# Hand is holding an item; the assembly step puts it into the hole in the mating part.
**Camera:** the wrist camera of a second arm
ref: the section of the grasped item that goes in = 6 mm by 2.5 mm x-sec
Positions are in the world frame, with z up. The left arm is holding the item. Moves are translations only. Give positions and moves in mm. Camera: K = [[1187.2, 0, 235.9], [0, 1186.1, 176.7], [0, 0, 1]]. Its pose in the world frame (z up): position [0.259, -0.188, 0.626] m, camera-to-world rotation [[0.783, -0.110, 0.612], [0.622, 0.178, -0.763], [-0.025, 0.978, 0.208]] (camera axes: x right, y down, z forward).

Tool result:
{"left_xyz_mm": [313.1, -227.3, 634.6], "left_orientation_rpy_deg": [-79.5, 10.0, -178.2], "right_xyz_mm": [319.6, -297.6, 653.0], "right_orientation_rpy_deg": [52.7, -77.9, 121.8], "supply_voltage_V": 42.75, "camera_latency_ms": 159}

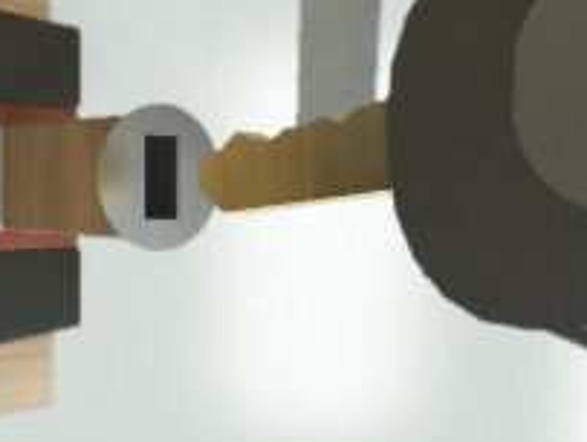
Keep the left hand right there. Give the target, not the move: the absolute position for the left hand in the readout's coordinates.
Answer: [313.1, -227.3, 634.6]
